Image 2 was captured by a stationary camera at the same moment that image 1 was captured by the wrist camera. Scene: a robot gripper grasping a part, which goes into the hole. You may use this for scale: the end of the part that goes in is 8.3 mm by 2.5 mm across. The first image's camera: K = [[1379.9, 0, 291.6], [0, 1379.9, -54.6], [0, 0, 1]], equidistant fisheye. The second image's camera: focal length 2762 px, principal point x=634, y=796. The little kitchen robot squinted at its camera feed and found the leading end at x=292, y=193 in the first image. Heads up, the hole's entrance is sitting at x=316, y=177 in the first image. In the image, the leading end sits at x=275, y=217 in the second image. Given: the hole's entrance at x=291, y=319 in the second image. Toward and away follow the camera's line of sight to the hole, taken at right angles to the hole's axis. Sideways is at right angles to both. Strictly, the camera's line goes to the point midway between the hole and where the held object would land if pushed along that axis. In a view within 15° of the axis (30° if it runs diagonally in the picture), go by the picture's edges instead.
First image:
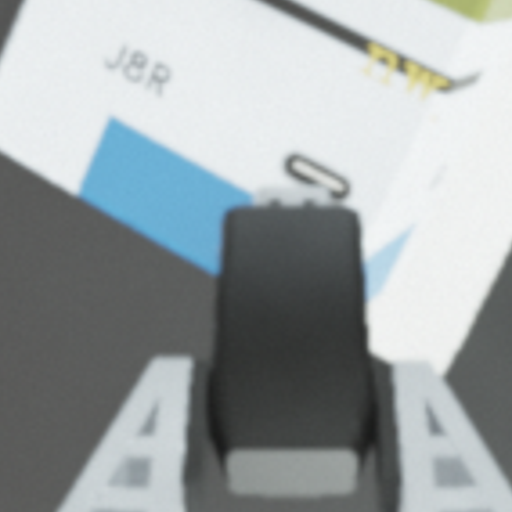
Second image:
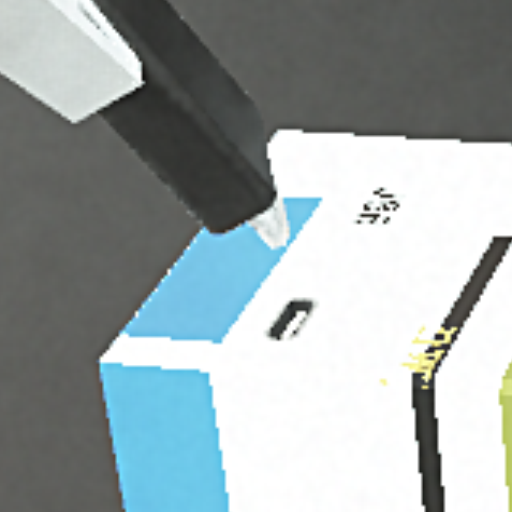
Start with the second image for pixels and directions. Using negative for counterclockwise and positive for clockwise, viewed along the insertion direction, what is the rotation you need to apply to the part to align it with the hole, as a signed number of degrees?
+21°

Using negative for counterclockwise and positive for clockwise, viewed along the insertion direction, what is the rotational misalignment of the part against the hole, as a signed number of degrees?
-21°

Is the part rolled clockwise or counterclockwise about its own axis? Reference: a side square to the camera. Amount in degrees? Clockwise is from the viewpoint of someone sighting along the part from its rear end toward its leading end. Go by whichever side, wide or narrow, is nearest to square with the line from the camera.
20° clockwise

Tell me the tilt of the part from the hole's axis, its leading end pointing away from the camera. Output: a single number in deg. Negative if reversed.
+19

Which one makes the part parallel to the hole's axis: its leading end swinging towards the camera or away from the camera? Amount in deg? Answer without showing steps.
19° towards

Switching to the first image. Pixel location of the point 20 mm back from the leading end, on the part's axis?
x=292, y=313

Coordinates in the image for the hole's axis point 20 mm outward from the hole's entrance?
x=260, y=201

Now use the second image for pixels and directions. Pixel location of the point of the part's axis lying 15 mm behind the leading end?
x=190, y=120

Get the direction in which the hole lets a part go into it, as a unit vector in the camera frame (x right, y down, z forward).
[0.04, 0.79, 0.61]

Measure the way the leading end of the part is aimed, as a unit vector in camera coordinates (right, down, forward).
[0.43, 0.43, 0.79]

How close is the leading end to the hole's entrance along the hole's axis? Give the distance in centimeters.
1.13 cm

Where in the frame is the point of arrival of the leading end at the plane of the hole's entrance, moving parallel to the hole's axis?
x=289, y=322

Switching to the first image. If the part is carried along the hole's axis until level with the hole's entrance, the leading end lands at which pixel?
x=321, y=179

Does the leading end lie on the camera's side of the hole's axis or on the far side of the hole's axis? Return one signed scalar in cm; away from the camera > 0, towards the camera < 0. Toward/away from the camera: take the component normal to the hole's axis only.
-0.05
